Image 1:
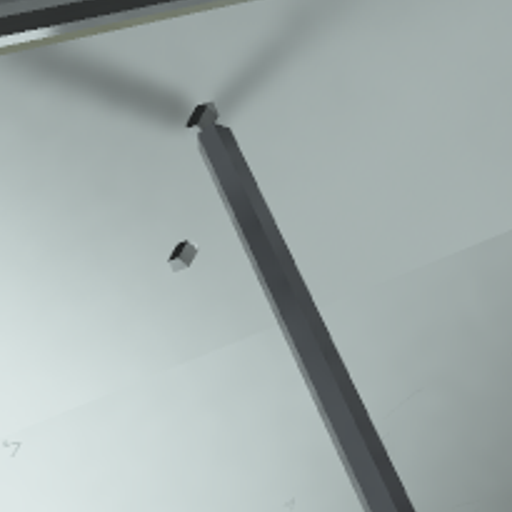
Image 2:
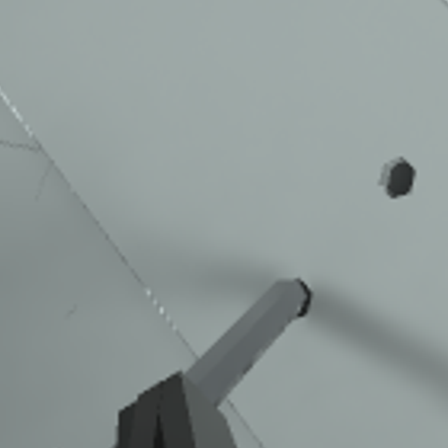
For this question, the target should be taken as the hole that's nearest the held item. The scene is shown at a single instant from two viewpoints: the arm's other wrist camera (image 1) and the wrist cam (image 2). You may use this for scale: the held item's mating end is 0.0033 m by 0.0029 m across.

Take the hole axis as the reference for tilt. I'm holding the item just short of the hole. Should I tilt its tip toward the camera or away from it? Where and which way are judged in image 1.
Toward the camera.
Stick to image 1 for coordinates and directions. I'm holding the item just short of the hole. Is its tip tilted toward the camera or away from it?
Away from the camera.
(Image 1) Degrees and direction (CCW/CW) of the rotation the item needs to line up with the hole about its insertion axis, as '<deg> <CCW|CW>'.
17 CCW
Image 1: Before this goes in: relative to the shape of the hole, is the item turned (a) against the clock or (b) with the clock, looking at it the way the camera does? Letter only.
b
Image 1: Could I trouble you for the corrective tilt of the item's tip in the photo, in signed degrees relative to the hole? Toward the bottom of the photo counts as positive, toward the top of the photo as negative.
+17°
